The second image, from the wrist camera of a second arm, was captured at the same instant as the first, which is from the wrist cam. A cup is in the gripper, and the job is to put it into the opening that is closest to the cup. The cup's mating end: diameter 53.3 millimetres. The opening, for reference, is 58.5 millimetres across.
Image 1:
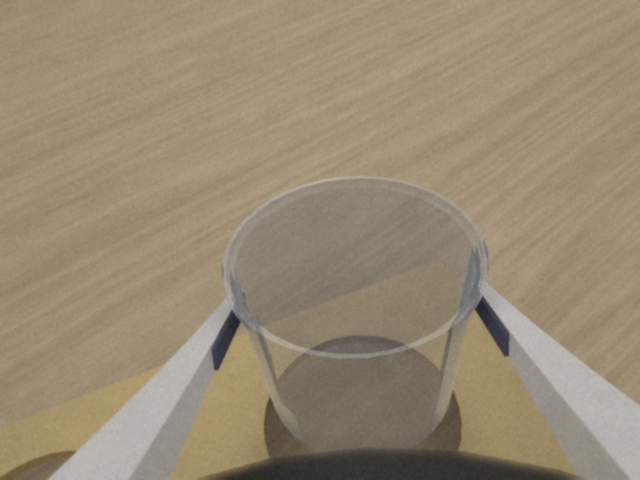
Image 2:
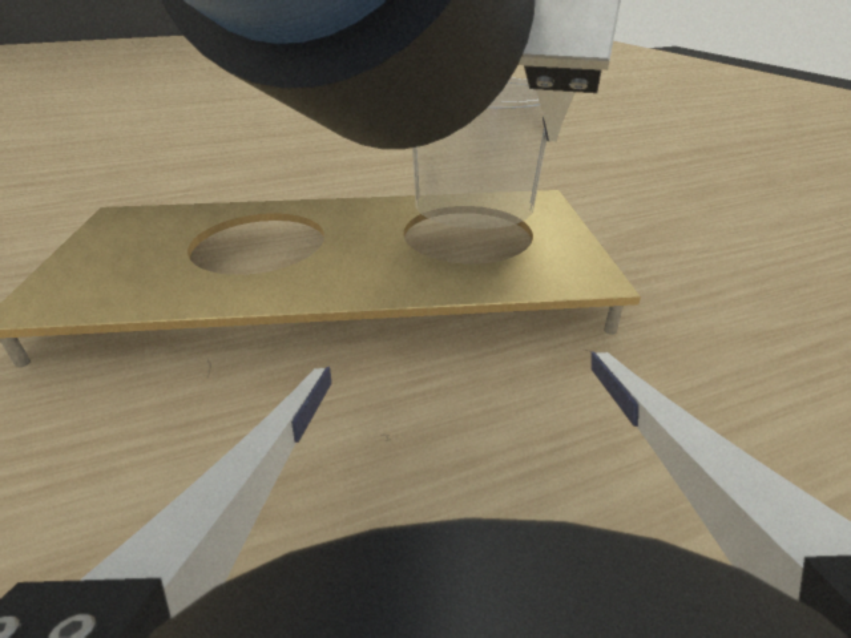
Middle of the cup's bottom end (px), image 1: (359, 374)
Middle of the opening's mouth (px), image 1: (360, 415)
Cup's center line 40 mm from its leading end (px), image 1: (354, 278)
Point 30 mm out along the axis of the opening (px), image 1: (356, 358)
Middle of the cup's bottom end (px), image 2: (474, 205)
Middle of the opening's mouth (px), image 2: (467, 231)
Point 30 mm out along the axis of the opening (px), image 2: (470, 166)
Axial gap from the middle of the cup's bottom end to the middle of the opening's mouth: 10 mm
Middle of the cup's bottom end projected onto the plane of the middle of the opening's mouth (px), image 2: (473, 224)
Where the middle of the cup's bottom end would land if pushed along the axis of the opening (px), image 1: (361, 391)
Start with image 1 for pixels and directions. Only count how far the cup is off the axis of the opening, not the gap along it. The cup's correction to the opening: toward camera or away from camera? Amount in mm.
Toward camera, 8 mm.
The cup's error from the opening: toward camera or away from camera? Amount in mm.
Away from camera, 8 mm.
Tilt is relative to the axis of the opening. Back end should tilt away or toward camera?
toward
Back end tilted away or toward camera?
away
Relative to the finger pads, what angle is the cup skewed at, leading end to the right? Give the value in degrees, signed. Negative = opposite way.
0.0
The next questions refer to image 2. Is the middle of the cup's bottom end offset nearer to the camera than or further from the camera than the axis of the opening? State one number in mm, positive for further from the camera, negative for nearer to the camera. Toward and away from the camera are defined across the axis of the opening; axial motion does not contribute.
+8
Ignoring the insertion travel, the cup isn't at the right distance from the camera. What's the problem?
It's too far from the camera.
